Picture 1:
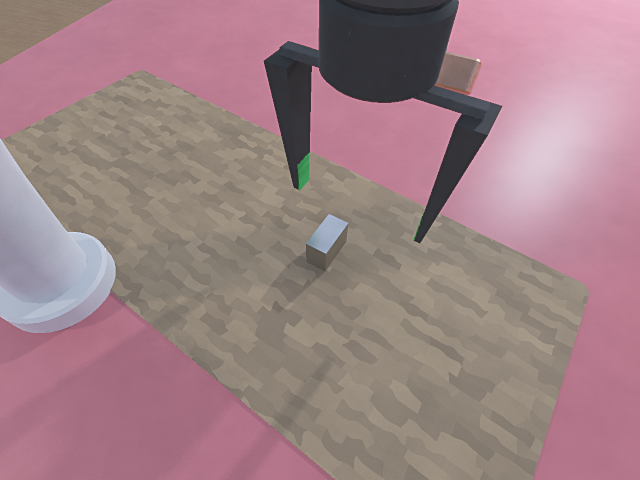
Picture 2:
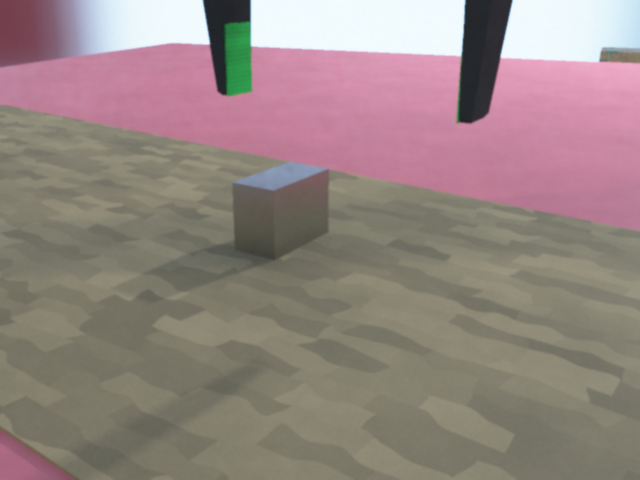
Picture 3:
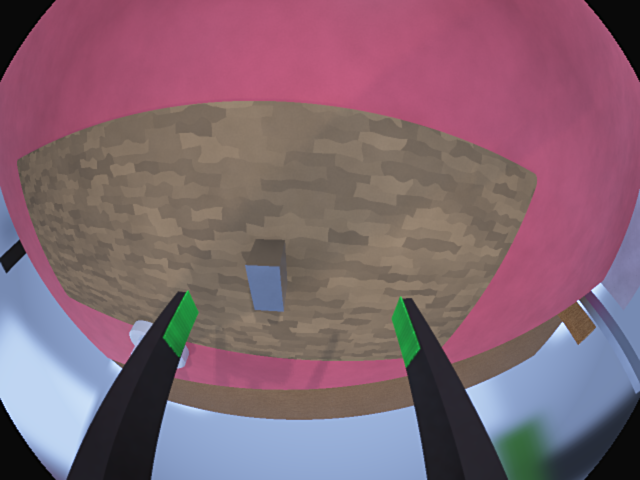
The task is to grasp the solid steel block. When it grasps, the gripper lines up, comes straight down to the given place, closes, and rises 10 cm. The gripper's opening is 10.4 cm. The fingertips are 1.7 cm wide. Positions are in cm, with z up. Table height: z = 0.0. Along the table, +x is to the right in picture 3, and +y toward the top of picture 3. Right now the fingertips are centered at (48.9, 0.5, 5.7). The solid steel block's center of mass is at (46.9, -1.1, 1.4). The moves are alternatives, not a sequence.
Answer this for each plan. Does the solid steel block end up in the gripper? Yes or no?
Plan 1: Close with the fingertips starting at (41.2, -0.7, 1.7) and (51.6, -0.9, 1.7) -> Yes
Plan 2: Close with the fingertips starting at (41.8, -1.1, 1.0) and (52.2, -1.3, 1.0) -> Yes
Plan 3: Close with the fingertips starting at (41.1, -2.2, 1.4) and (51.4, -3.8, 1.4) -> Yes
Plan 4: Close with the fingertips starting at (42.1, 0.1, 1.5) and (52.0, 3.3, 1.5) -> No
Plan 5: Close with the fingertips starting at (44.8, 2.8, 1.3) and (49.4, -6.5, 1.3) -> Yes
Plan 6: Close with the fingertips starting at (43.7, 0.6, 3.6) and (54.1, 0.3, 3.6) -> No
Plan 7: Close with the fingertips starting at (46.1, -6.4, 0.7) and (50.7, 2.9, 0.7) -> No
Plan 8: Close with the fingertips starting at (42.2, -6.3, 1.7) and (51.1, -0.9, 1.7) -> No
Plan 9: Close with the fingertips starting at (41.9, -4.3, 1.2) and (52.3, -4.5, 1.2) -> No
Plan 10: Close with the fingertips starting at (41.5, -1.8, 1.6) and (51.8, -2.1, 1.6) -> Yes
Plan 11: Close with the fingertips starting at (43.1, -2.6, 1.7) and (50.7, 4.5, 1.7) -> No
